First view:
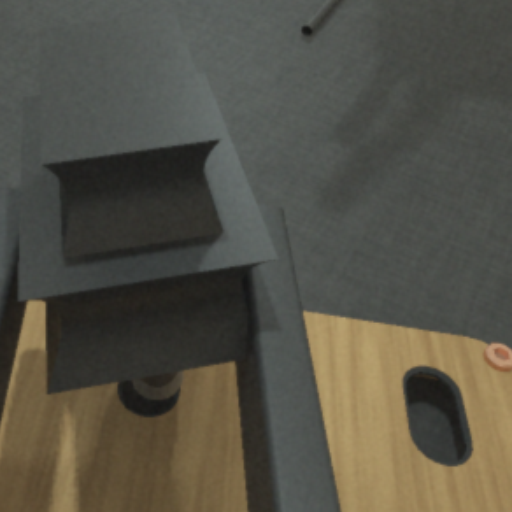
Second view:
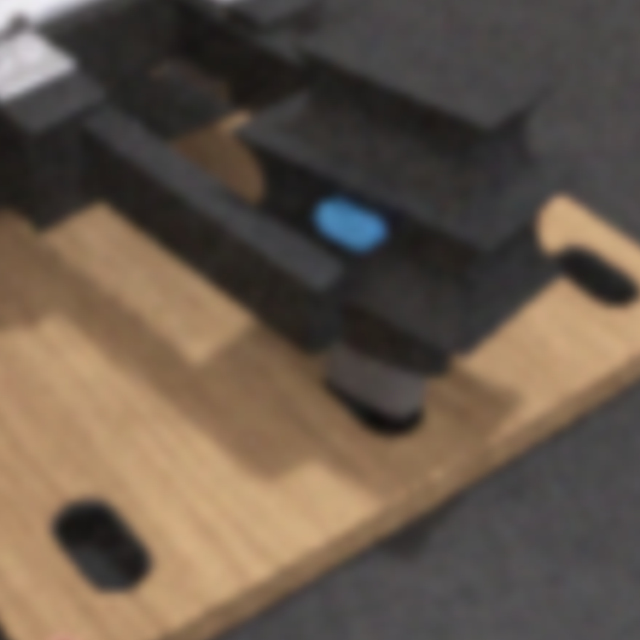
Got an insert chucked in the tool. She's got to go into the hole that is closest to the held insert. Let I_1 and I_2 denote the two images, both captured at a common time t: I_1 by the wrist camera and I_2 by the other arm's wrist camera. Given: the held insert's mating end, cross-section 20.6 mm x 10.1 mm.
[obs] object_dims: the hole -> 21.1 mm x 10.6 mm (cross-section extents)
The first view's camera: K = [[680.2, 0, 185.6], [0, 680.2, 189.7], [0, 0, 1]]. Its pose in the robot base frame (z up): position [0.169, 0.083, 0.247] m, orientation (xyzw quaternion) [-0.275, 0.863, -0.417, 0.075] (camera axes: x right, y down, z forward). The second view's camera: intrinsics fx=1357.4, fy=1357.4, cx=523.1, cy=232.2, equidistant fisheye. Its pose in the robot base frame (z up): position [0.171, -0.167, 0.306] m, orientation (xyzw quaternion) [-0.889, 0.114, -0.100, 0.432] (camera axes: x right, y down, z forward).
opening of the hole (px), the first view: (152, 367)
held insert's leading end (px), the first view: (154, 358)
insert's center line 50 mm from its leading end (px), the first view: (129, 163)
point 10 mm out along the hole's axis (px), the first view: (156, 337)
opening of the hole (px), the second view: (373, 397)
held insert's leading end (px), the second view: (373, 386)
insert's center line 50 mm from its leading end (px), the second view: (411, 149)
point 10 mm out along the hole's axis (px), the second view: (373, 358)
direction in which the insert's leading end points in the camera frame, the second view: [-0.18, 0.84, 0.51]
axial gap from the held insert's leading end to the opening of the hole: 3.0 mm
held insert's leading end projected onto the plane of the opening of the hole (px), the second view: (372, 398)
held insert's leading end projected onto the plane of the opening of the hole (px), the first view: (153, 367)

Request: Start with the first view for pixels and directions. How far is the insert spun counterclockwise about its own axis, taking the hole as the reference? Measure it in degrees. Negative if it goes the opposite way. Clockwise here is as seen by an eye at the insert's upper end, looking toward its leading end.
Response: +17

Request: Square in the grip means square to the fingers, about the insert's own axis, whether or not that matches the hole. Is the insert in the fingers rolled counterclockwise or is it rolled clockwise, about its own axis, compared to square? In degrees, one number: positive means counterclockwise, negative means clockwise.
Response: +9

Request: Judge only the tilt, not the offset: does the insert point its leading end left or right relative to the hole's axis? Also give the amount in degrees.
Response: right, 9 deg

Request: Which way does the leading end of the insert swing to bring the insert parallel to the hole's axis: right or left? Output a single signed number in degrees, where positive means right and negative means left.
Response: -9

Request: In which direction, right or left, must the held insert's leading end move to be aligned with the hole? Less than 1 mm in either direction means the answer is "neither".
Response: neither

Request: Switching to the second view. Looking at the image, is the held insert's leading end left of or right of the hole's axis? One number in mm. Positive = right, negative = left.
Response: -0.1

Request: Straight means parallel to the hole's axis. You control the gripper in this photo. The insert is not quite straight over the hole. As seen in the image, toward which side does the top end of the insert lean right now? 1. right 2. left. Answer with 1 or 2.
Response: 1

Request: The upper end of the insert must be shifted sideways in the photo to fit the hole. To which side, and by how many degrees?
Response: Left, 7°
